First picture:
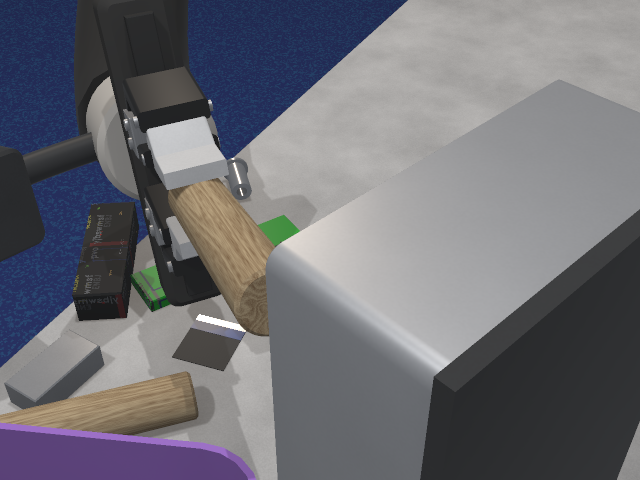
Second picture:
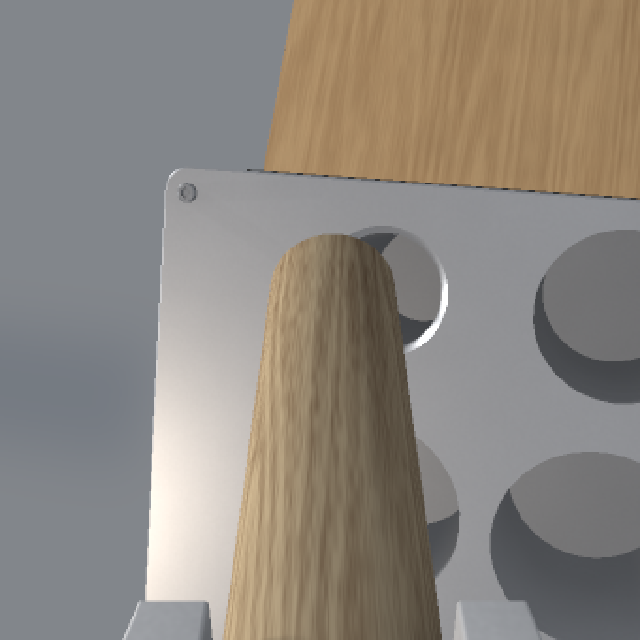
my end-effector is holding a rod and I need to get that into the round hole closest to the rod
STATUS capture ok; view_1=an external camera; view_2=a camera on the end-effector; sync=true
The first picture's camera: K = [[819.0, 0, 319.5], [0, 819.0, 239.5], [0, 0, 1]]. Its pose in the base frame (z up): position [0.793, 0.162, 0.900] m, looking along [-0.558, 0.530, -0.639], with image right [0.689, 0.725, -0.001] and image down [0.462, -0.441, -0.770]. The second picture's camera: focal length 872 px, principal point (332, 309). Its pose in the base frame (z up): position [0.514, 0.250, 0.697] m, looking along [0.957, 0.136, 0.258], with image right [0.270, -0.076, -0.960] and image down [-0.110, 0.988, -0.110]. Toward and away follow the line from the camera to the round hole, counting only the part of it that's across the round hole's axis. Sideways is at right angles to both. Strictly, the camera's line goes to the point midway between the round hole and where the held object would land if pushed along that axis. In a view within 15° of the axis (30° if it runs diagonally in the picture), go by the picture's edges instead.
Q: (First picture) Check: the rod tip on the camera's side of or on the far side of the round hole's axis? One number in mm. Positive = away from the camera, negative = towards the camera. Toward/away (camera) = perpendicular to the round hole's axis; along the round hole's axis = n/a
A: -5.0
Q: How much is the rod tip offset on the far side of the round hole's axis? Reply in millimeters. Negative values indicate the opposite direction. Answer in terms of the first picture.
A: -5.0
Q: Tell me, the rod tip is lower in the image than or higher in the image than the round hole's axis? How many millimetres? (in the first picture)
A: 0.4 mm higher
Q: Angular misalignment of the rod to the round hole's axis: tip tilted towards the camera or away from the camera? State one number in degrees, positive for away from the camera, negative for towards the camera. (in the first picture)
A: -26
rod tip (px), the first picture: (272, 304)
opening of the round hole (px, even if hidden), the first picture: (332, 352)
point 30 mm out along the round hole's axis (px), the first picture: (261, 297)
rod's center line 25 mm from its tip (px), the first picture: (248, 269)
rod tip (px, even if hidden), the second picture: (332, 287)
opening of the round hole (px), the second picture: (382, 291)
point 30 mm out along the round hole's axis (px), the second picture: (343, 308)
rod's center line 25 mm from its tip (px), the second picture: (332, 363)
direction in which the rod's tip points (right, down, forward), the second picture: [0.00, -0.49, 0.87]
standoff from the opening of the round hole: 22.0 mm
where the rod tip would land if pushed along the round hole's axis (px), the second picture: (362, 278)
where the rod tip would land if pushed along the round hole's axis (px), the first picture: (326, 345)
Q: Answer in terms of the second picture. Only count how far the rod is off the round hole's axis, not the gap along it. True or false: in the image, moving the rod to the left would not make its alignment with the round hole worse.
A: False
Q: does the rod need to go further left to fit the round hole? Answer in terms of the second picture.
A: no
